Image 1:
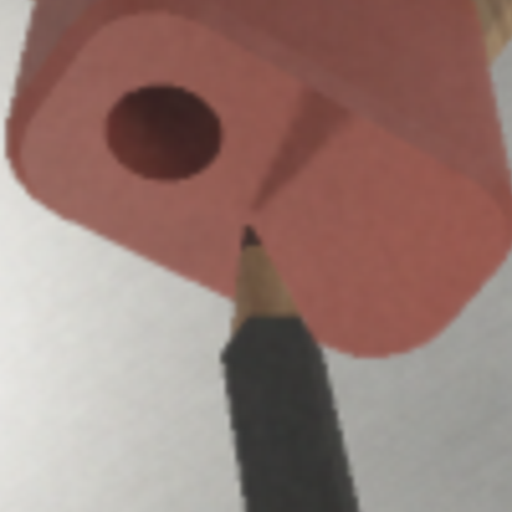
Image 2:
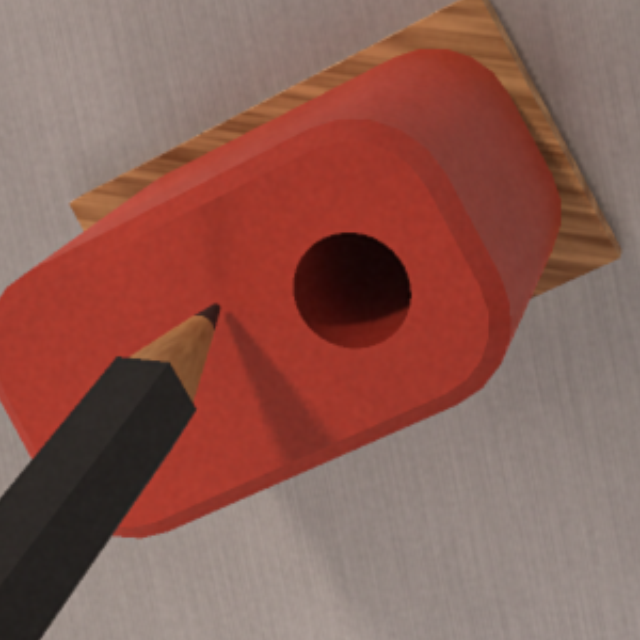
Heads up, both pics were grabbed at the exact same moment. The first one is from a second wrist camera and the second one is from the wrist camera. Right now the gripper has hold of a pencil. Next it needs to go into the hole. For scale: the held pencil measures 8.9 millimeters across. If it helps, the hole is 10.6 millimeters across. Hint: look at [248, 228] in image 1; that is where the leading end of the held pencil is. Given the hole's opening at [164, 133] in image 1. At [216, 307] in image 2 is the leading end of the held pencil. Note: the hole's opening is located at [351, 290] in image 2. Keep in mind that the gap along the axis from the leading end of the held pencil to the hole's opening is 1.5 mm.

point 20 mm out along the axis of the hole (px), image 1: [153, 253]
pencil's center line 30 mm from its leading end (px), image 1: [283, 411]
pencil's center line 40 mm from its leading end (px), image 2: [63, 510]
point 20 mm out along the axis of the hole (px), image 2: [301, 354]
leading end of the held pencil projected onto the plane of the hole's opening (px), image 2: [220, 303]
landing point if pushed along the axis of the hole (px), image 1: [248, 219]
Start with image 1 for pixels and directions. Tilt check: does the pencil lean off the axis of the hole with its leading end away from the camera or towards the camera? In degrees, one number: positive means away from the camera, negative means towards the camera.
2
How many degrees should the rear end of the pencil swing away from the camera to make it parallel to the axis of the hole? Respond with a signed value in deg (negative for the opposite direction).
2
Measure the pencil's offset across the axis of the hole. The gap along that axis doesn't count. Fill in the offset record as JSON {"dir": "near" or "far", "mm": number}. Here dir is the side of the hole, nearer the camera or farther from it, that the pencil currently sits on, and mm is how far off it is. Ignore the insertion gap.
{"dir": "far", "mm": 9}
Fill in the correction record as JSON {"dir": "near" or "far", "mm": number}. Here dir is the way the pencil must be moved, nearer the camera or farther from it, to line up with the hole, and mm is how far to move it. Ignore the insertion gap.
{"dir": "near", "mm": 9}
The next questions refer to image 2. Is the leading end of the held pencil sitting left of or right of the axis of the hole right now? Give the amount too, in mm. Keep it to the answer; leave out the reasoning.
left, 12 mm
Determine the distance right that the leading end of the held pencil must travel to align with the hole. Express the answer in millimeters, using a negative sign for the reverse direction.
12
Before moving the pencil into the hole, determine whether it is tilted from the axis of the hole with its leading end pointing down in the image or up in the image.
up
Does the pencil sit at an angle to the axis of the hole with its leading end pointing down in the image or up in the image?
up
